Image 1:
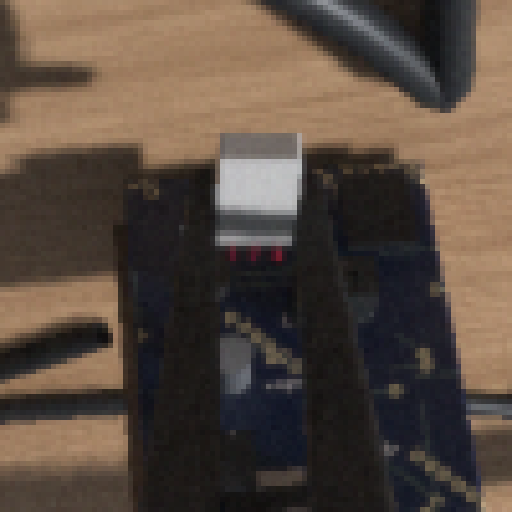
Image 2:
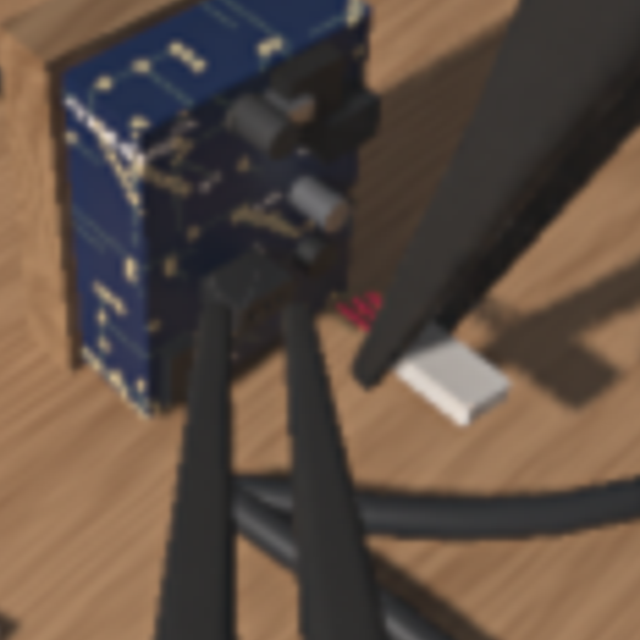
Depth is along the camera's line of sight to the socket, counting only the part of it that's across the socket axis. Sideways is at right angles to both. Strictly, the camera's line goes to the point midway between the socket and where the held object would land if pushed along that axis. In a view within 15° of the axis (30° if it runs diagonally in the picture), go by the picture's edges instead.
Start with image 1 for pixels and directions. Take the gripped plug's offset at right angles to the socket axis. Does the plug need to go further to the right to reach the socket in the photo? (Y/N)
Y
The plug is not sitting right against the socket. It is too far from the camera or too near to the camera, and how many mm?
Too near to the camera, by 2.4 mm.
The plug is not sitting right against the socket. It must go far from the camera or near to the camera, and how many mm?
Far from the camera, by 2.4 mm.
